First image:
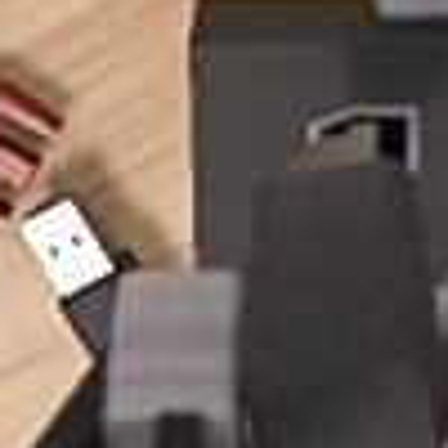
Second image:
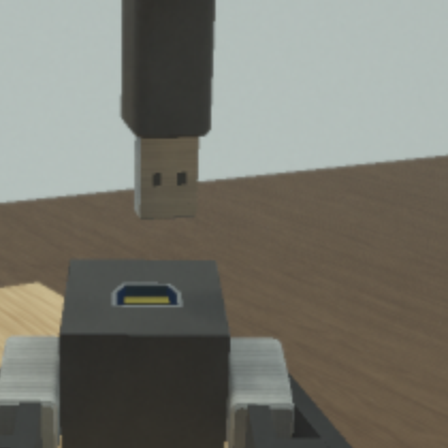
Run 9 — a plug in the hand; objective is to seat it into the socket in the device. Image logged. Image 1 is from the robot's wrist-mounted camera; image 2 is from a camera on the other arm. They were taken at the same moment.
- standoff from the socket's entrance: 12 mm
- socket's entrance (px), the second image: (146,295)
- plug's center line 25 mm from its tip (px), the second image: (166,30)
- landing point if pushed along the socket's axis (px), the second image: (161,289)
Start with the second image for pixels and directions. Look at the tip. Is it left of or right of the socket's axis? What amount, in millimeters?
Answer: right, 2 mm
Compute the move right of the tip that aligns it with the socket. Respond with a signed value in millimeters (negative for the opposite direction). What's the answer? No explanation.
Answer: -2
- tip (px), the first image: (338,181)
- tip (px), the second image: (162,211)
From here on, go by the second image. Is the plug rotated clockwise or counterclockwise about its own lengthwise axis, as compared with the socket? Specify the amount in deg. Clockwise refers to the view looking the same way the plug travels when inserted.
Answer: counterclockwise, 11 degrees
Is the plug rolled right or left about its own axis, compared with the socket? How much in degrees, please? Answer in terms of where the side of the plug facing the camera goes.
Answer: right, 11 degrees
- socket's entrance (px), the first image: (363,162)
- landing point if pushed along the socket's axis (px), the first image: (336,139)
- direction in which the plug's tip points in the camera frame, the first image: [-0.02, -0.32, 0.95]
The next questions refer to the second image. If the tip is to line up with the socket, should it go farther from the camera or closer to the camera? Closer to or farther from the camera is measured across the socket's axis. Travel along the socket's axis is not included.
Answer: closer
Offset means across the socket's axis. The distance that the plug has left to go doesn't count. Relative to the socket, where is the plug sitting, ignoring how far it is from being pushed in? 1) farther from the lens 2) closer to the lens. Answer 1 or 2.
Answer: 1
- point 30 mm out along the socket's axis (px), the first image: (372,282)
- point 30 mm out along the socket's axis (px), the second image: (150,85)
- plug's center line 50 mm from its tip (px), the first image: (349,427)
